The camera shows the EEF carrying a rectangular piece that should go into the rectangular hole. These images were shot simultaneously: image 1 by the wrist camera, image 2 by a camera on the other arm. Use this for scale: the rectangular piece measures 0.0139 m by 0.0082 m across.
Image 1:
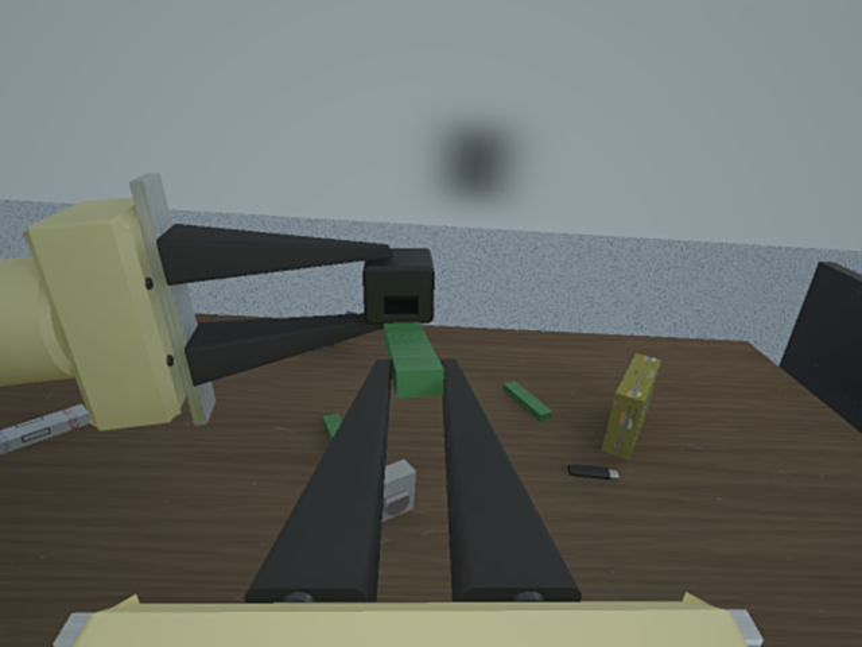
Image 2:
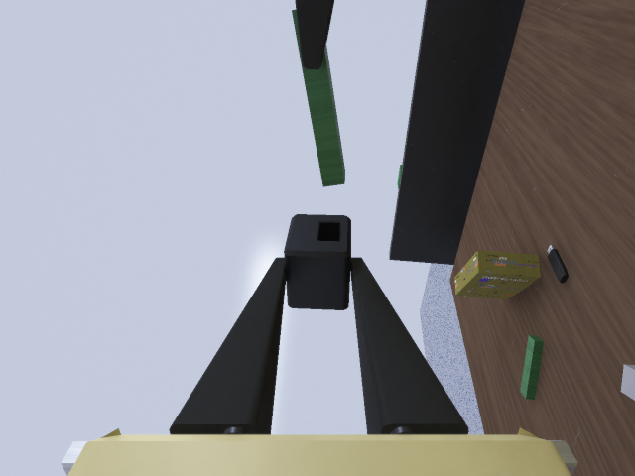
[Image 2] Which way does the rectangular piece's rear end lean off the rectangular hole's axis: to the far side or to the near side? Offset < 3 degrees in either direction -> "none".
Far side
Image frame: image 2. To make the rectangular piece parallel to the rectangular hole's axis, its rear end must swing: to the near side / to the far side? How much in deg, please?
Near side, 5 degrees
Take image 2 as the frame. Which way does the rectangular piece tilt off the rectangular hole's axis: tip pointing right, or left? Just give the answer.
Right
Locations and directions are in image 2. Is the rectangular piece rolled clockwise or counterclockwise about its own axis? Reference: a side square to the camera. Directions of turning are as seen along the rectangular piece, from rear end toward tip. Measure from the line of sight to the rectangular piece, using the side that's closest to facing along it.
Clockwise
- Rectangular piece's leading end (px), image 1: (401, 332)
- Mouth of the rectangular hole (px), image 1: (401, 306)
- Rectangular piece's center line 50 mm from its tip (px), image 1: (416, 374)
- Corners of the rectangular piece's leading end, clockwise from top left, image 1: (383, 323), (419, 322), (419, 342), (384, 343)
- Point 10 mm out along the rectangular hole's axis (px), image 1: (401, 315)
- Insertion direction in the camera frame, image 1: [-0.05, -0.40, 0.91]
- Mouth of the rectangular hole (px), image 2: (329, 230)
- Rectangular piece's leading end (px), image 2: (334, 179)
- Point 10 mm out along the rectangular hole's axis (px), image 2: (329, 210)
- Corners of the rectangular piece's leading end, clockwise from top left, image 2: (325, 174), (345, 171), (344, 184), (323, 187)
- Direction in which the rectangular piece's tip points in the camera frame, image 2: [0.17, 0.87, 0.47]
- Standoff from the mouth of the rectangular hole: 23.9 mm
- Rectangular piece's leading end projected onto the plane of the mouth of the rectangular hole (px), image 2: (333, 230)
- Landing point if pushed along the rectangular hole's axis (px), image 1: (401, 310)
